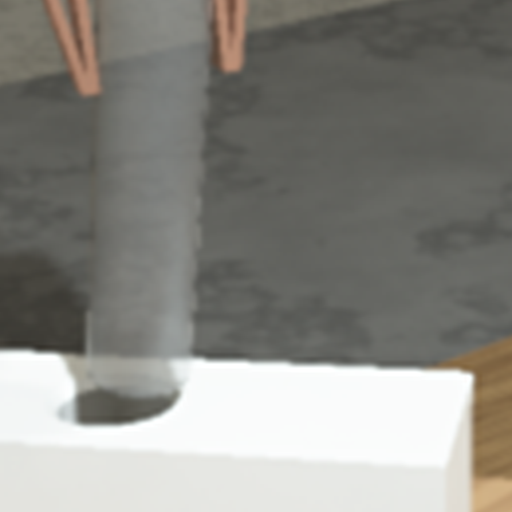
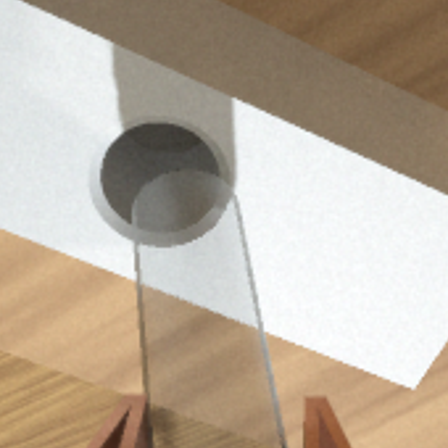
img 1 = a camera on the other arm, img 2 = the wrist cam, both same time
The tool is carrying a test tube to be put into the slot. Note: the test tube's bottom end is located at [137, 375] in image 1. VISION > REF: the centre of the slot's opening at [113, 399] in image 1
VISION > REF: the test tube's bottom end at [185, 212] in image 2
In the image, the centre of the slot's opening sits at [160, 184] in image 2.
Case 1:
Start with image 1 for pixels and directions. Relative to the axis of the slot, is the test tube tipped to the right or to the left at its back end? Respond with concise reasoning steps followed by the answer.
Tip at [137, 375]
50 mm back along its center line: [151, 73]
If it were straight, that would be at [114, 63]
The difference has a component of 35.5 px to the right
At about 6.84 px/mm, that's 35.5 / 6.84 = 5.2 mm
Its back end leans asin(5.2 / 50) = 6° that way, so its tip points to the left
Answer: Right
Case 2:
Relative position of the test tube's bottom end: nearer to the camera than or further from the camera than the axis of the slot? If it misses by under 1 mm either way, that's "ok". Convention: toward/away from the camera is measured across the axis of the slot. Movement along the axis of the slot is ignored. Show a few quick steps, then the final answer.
Image 1: tip at [137, 375], slot at [113, 399]
Image 2: tip at [185, 212], slot at [160, 184]
Let g be the gap along the axis, d the offset away from image 1's camera, and s the offset to the right in image 1
s ≈ 4.2 mm
In image 1 it looks 3.5 mm out along the axis: 0.92 g + 0.4 d = 3.5
In image 2 it looks 3.8 mm out along the axis: 0.42 g - 0.91 d = 3.8
Solving: g = 4.7 mm, d = -2.0 mm
Answer: Nearer
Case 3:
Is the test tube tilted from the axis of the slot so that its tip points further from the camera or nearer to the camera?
Further
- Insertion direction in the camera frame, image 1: [0.05, 0.90, 0.44]
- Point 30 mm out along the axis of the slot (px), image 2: [151, 282]
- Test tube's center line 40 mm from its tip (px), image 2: [209, 391]
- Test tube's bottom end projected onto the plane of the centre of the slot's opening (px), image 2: [186, 198]
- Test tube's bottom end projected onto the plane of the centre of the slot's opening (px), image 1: [140, 402]
